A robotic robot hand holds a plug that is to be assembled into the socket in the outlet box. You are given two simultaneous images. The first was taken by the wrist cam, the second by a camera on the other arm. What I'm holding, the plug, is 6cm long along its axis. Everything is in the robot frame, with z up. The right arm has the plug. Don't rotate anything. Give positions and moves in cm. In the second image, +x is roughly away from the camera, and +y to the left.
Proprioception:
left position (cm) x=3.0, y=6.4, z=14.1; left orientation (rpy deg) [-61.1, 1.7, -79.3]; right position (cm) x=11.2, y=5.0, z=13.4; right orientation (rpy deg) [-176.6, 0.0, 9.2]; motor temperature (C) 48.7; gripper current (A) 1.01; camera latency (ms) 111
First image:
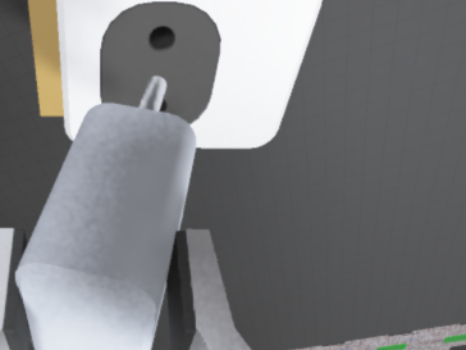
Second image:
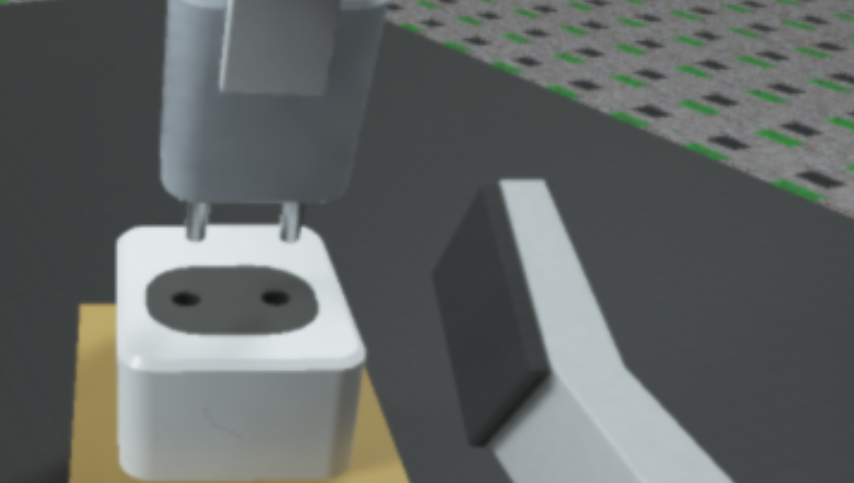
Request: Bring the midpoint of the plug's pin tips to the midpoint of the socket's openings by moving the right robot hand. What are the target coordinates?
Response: x=11.4, y=5.2, z=11.9

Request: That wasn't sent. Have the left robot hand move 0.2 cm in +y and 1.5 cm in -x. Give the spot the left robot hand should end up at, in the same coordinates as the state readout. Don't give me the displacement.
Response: x=1.5, y=6.6, z=14.1
